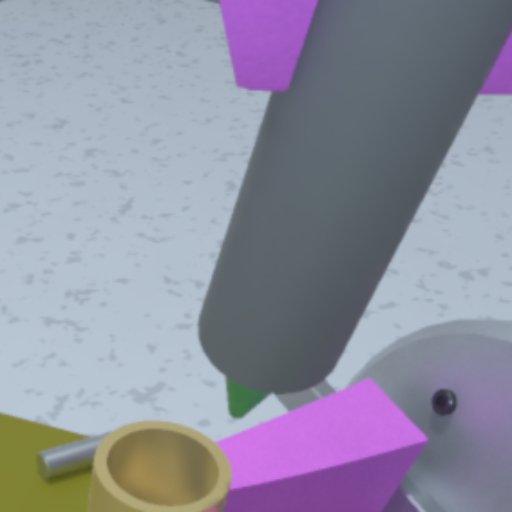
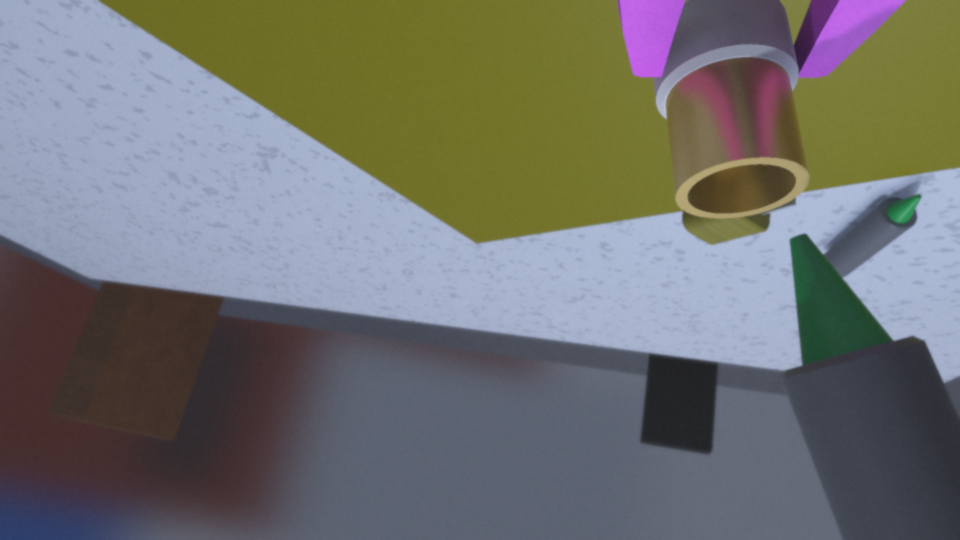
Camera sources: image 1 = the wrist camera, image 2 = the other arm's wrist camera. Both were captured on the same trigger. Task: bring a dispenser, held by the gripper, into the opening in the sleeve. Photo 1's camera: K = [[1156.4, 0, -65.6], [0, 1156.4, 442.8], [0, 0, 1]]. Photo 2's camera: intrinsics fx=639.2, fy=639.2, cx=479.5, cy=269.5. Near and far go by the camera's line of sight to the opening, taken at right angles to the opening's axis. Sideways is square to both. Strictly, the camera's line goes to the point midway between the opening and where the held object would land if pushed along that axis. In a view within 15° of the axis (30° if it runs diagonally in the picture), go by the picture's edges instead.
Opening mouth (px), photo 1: (162, 466)
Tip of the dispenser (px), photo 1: (236, 412)
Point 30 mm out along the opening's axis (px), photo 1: (195, 302)
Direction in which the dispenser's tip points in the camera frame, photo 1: [0.00, 0.51, 0.86]
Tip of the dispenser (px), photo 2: (797, 236)
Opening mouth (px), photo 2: (740, 190)
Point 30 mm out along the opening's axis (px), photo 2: (768, 372)
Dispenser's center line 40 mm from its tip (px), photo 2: (917, 522)
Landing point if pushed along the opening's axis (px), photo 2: (784, 165)
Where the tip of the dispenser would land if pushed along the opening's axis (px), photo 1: (222, 471)
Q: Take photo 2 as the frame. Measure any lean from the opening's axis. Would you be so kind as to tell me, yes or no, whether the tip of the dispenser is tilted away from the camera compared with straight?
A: No
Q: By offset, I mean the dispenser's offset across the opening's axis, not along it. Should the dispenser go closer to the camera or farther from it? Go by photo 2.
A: Farther
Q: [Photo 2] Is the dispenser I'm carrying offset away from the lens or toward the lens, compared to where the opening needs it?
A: It's offset toward the lens.
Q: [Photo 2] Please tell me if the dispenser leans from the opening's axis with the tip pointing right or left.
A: Left
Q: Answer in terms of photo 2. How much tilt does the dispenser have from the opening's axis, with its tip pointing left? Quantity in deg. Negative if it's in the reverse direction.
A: +11
